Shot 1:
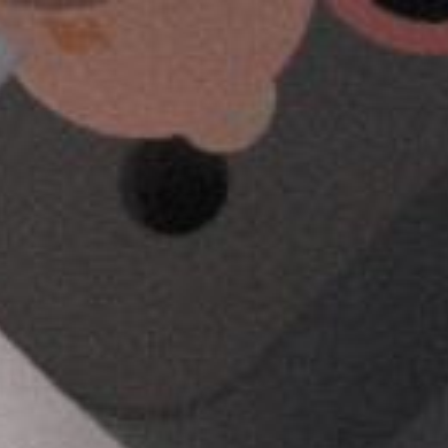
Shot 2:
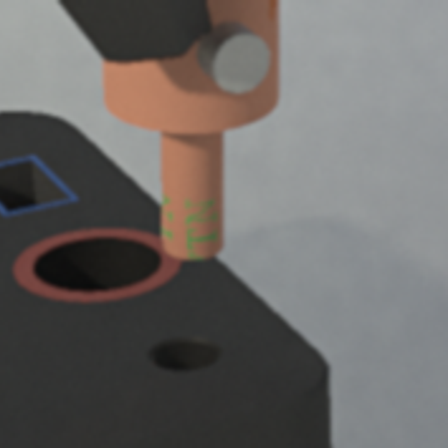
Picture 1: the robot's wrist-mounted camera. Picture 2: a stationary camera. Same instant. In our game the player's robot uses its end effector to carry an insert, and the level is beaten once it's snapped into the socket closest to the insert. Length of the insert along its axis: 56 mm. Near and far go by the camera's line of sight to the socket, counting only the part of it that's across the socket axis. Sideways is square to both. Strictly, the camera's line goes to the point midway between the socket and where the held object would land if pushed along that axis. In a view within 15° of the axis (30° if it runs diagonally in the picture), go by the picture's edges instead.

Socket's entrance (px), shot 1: (175, 181)
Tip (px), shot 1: (224, 101)
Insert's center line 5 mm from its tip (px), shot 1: (201, 61)
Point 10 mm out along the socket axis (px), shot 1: (127, 104)
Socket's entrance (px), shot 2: (185, 353)
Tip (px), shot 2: (193, 246)
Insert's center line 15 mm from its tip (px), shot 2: (191, 96)
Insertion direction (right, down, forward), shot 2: [0.04, 0.82, 0.57]
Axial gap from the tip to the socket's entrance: 8.7 mm
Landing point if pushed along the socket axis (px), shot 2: (198, 329)
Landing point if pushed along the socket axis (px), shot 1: (258, 169)
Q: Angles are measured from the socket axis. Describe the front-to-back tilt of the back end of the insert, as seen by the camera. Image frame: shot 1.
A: Leaning toward the camera
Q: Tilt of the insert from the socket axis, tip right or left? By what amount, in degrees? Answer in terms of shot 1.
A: Right, 1°
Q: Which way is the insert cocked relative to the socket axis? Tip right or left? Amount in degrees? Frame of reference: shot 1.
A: Right, 1°
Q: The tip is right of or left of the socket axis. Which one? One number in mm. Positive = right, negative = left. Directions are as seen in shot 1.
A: +4.7
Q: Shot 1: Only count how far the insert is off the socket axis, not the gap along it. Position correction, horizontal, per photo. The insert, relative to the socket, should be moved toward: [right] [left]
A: Left
